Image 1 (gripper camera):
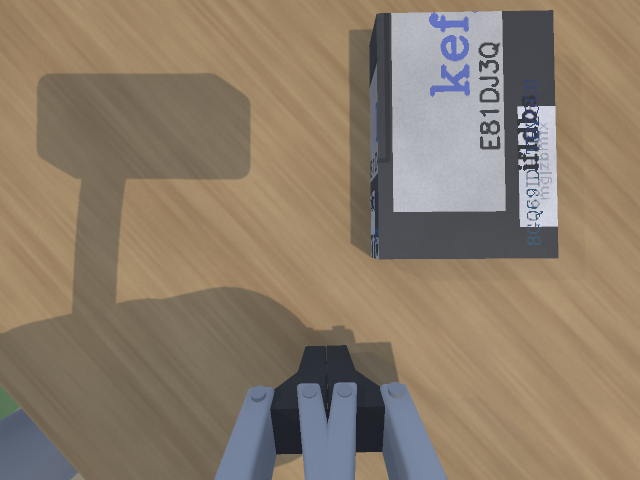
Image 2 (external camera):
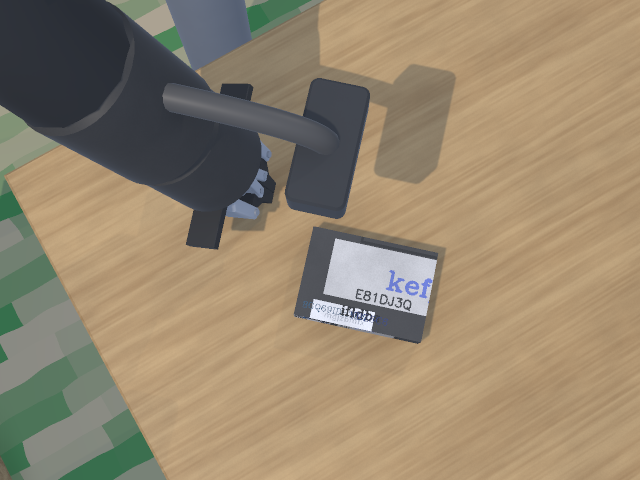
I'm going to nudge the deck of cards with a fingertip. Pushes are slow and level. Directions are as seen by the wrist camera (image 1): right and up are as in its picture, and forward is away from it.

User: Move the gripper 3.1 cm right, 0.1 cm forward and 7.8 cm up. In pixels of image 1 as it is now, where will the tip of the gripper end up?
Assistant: [409, 160]

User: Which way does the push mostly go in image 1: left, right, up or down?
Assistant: up

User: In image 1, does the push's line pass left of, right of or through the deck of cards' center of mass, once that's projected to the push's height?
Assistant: Left of it

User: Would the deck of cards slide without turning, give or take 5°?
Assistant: No
